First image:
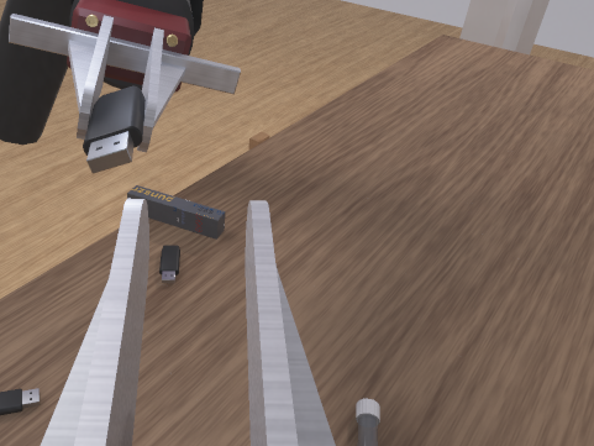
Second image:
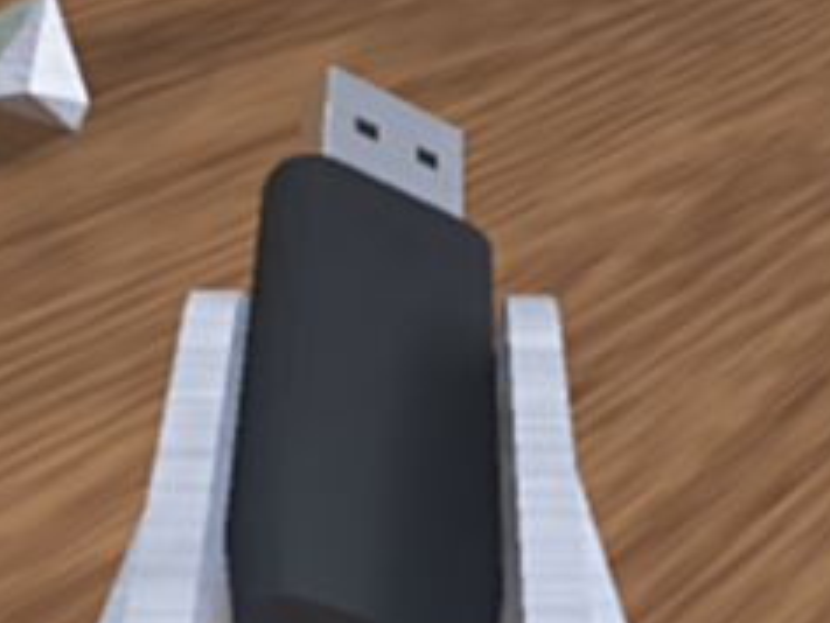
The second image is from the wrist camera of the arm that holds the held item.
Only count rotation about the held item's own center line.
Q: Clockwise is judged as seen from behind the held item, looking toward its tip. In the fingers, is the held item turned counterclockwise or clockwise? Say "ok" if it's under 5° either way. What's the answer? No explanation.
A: Clockwise
